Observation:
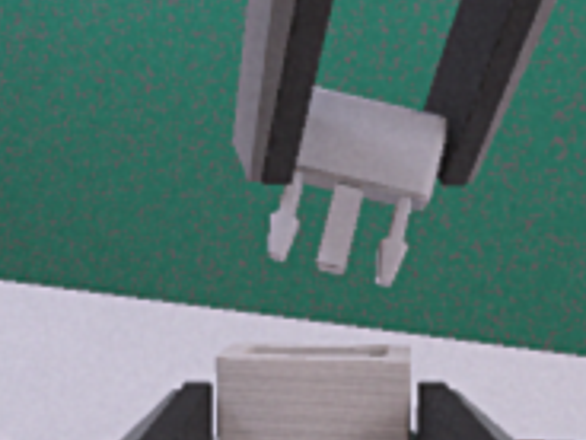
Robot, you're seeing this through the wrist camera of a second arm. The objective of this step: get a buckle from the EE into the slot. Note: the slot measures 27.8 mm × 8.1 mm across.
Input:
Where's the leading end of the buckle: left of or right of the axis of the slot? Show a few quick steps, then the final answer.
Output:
Leading end at (330, 269), slot at (316, 351)
Gap along the axis ≈ 15.7 mm
Pushed straight in, it lands at (329, 351)
Its miss has a component of 13.5 px right
Scale that way ≈ 5.16 px/mm
Offset = 13.5 / 5.16 = 2.6 mm
Answer: Right
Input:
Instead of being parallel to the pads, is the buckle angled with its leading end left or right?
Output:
Left
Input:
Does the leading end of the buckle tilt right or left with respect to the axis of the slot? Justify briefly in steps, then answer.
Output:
Leading end at (330, 269)
30 mm back along its center line: (366, 119)
If it were straight, that would be at (330, 105)
The difference has a component of 37.9 px right
At about 5.32 px/mm, that's 37.9 / 5.32 = 7.1 mm
Its tail end leans asin(7.1 / 30) = 14° that way, so its leading end points left
Answer: Left
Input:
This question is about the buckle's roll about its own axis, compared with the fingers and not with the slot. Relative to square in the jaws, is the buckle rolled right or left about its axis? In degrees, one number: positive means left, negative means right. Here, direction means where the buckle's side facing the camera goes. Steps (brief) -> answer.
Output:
Across its leading end, its midline runs from (269, 255) to (390, 284)
Square in the fingers, that would run from (272, 251) to (384, 286)
So it's rolled about 22° left
Answer: 22
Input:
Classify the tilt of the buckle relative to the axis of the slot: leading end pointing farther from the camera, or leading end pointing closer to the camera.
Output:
Closer
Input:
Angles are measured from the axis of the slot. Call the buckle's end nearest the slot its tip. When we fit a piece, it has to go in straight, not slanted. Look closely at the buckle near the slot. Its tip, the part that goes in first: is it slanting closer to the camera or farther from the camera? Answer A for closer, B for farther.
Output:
A
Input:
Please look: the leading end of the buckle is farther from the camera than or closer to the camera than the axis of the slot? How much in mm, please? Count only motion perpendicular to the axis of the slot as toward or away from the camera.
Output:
Hard to tell from this view: probably between 11.0 mm closer and 4.0 mm farther. I'd look again from closer, or from another side.
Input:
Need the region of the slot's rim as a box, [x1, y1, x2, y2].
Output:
[241, 346, 389, 356]
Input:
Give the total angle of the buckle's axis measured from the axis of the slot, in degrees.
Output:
19°
